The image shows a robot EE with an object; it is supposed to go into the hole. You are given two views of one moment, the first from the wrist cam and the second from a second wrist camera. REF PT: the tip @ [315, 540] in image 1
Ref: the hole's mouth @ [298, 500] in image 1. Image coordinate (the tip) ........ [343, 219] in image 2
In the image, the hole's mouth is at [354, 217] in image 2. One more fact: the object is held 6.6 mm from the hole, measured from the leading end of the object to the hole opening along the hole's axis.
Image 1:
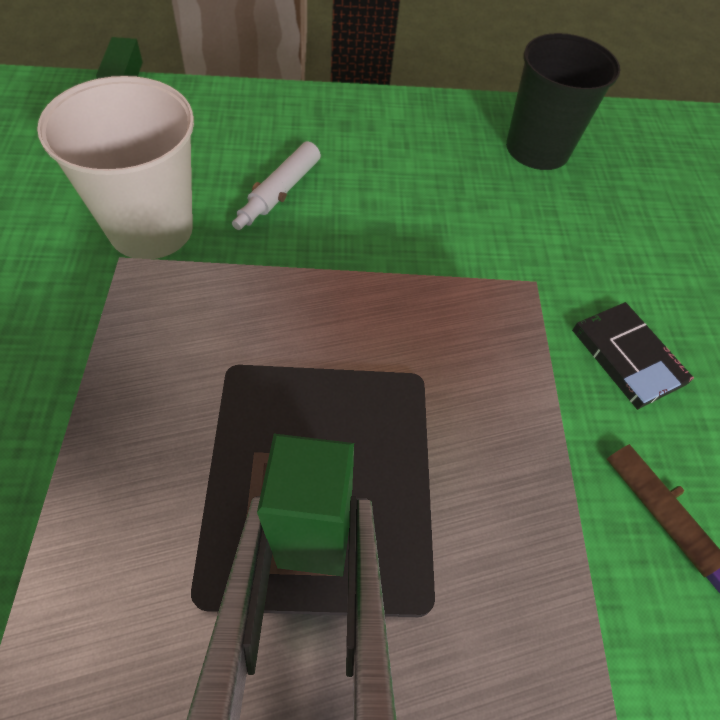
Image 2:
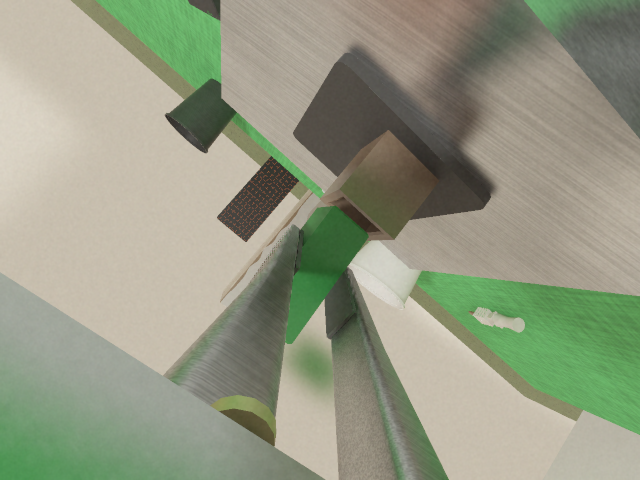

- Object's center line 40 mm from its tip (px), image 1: [307, 479]
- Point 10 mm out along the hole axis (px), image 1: [297, 486]
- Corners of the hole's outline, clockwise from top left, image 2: [329, 204], [344, 198], [381, 232], [362, 234]
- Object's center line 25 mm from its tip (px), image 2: [298, 281]
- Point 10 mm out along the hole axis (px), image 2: [337, 238]
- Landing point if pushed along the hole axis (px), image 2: [355, 204]
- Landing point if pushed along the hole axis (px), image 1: [315, 547]

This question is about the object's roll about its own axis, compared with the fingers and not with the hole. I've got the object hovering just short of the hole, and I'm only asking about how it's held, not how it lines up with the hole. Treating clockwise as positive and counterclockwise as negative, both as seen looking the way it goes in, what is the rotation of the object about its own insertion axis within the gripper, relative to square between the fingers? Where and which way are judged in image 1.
5.9°

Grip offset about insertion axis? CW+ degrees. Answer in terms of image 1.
+5.9°

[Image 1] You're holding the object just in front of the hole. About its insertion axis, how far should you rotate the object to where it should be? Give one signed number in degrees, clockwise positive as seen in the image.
-5.9°

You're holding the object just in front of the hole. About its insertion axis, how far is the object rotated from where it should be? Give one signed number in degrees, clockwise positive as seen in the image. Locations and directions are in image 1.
+5.9°

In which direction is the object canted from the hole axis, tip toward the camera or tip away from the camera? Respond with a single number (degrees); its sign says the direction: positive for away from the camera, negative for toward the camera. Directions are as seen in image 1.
-0.6

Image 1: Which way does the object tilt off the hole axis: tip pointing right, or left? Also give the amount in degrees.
Right, 2.5°

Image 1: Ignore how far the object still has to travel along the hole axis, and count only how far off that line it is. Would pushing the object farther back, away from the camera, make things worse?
No

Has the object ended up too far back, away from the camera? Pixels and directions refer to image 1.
No
